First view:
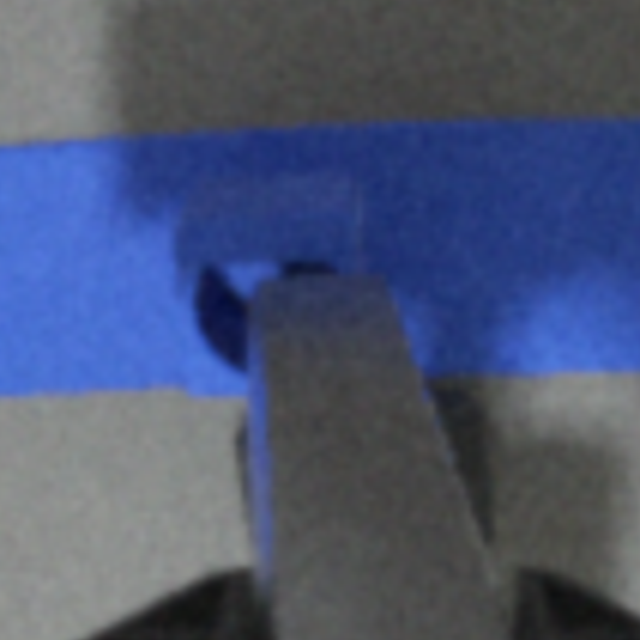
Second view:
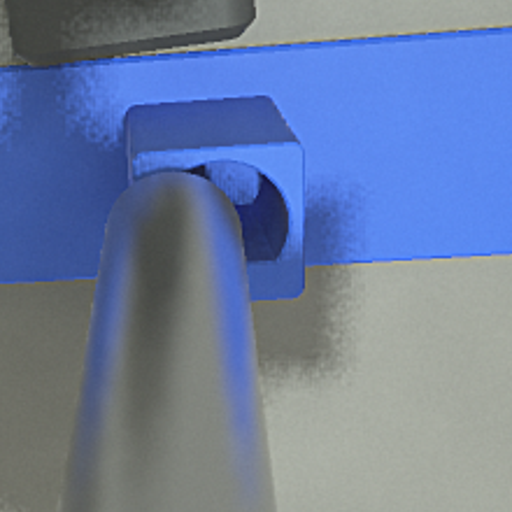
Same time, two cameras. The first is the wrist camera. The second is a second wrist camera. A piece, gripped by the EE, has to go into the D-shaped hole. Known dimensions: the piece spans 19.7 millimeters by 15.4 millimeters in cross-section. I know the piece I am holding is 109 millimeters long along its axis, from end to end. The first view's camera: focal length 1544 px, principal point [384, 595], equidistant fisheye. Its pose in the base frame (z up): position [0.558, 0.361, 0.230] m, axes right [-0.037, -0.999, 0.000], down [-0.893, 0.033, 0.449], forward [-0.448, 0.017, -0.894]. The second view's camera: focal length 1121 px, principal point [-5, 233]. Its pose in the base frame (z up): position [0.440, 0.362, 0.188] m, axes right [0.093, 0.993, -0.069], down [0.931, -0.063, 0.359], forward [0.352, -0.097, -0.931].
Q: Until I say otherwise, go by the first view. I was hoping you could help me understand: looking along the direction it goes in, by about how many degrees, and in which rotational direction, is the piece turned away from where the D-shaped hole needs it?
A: 2° clockwise
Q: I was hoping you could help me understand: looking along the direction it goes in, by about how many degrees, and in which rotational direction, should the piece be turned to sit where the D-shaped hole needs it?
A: 2° counterclockwise
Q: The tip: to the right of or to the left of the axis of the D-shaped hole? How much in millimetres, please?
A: Right, 7.1 mm
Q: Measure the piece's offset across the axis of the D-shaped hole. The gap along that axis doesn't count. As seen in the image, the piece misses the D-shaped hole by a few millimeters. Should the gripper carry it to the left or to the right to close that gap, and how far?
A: To the left, 7.1 mm
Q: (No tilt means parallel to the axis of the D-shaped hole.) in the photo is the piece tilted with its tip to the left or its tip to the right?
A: left
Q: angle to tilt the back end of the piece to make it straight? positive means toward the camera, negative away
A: -2°
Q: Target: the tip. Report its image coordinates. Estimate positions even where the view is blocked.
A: [321, 314]
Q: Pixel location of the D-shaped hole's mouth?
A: [268, 306]
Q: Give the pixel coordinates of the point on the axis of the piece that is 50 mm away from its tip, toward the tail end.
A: [344, 445]
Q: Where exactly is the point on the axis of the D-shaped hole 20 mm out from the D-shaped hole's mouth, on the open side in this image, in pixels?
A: [257, 352]
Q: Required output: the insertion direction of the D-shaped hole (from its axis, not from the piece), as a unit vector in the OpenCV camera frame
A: [0.00, -0.45, 0.89]
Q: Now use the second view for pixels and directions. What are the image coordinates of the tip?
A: [172, 233]
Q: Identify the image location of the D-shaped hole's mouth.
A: [220, 227]
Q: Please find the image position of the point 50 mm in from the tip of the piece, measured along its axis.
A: [168, 409]
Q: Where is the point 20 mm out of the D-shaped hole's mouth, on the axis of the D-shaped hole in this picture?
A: [238, 281]
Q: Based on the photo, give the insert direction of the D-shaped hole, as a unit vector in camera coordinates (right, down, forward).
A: [0.07, -0.36, 0.93]
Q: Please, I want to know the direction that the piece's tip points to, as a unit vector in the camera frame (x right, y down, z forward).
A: [0.15, -0.38, 0.91]
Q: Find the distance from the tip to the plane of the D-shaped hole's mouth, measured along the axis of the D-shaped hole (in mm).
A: 2.6 mm
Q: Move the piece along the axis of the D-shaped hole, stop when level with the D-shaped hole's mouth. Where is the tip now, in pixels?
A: [171, 226]
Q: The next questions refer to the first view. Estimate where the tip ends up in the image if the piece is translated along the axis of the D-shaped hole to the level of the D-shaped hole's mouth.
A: [321, 309]
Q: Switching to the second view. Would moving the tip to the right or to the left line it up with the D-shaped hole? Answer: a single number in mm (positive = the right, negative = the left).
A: 6.8
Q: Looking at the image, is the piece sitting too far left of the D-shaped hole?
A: Yes
